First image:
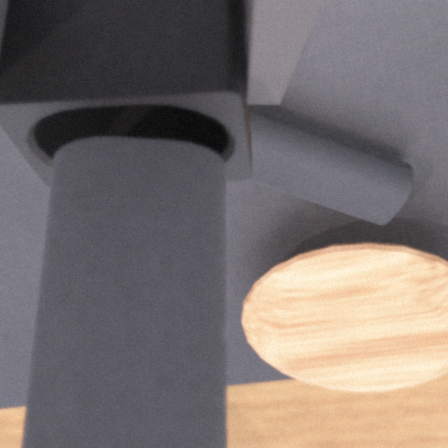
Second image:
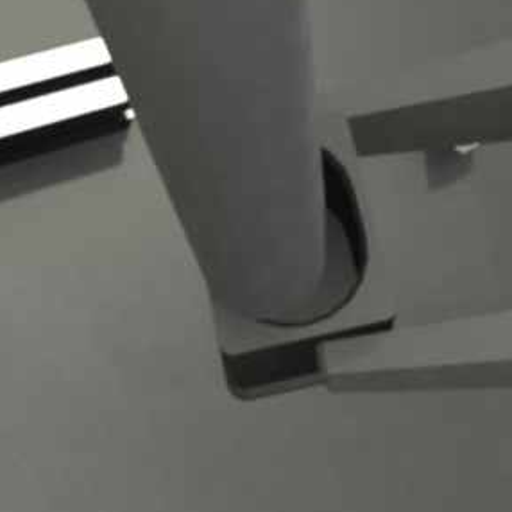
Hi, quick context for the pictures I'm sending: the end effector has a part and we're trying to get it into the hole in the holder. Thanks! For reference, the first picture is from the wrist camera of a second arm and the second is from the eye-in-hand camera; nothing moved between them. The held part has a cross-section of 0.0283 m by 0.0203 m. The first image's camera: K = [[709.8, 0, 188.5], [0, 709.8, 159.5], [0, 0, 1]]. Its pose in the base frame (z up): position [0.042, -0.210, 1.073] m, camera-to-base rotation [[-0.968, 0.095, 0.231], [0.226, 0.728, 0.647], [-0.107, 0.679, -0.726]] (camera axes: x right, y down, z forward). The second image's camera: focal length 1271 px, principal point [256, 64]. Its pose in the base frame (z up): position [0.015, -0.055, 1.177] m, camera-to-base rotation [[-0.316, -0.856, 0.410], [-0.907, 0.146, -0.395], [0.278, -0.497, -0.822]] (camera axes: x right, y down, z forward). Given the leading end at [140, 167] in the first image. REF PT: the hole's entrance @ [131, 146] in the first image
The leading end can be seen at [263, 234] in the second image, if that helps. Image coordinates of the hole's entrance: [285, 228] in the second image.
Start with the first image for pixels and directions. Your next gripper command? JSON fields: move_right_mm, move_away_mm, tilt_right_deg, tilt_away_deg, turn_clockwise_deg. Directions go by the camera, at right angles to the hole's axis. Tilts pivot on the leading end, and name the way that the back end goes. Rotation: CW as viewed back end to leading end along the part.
{"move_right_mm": -1.7, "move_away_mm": -3.5, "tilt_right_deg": 0, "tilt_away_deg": -1, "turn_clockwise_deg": -14}

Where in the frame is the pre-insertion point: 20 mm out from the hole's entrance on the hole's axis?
[123, 266]

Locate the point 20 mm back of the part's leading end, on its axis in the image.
[134, 286]

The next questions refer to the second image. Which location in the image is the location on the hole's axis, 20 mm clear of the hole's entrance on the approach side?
[279, 189]

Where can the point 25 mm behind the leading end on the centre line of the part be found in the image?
[252, 185]

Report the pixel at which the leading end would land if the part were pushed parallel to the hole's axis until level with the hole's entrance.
[264, 237]

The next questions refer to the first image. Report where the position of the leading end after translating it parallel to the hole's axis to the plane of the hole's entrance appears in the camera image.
[141, 157]

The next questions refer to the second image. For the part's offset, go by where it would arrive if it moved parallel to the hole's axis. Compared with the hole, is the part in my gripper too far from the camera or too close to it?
It's too close to the camera.
